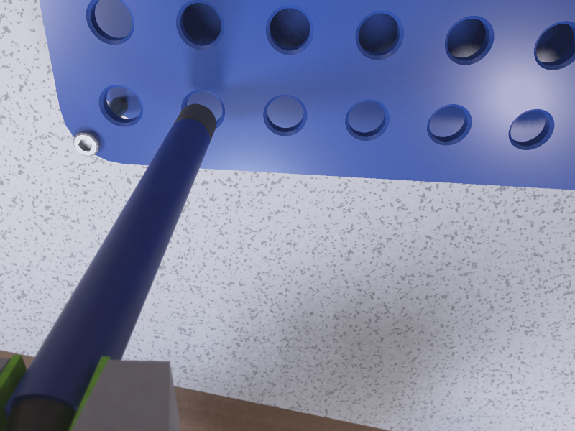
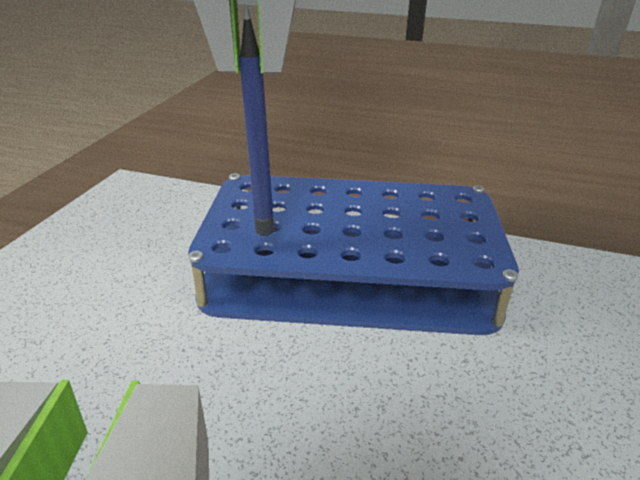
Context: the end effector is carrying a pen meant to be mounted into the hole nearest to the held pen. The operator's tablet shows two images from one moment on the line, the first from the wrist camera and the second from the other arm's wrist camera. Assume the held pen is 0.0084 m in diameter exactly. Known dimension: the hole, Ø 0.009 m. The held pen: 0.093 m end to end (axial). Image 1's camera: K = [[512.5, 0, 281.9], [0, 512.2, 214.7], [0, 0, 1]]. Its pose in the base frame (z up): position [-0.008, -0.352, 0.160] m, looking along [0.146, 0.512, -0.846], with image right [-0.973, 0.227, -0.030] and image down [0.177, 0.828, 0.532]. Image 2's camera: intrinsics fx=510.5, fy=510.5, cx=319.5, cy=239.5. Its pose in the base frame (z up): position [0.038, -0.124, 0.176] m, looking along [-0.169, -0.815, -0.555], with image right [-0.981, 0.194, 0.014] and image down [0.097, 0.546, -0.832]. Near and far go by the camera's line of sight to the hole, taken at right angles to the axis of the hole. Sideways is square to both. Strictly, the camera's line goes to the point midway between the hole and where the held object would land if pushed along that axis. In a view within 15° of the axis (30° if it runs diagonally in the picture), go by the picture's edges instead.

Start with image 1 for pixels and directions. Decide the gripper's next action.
Shift the pen 1.1 mm further from the camera. Then push it straight in.
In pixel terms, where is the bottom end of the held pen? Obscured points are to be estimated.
(198, 120)
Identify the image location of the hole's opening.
(203, 111)
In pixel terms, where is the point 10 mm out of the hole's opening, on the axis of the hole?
(195, 127)
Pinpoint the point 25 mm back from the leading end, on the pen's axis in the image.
(172, 173)
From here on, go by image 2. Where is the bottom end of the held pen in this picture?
(265, 232)
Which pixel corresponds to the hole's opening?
(264, 249)
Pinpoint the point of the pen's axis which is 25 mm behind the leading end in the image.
(260, 182)
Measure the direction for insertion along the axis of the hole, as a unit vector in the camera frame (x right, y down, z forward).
[-0.01, 0.83, 0.55]
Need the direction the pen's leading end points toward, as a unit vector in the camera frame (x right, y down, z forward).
[0.01, 0.83, 0.56]
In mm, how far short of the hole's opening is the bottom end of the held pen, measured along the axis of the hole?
8.5 mm
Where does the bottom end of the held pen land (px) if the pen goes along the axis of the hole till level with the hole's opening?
(265, 247)
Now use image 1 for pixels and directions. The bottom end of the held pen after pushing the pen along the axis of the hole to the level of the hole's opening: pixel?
(204, 106)
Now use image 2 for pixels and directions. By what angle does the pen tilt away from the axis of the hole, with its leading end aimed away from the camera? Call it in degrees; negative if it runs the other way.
0
